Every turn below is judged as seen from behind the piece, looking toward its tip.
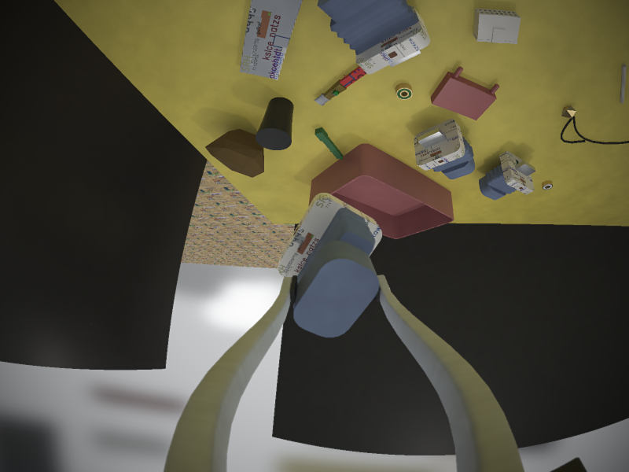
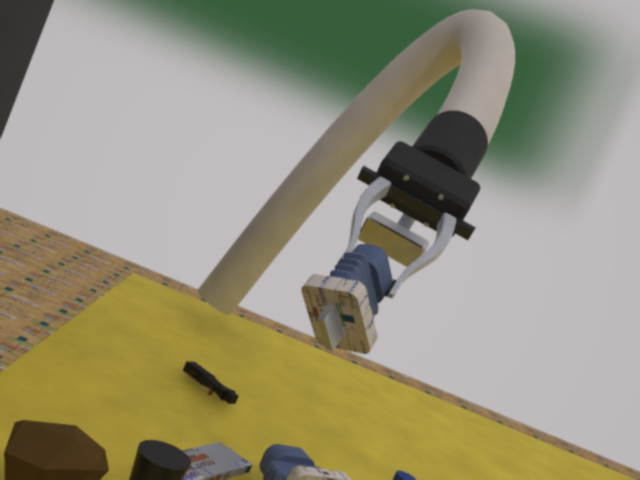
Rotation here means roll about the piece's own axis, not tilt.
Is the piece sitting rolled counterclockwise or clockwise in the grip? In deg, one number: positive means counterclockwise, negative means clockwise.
-31
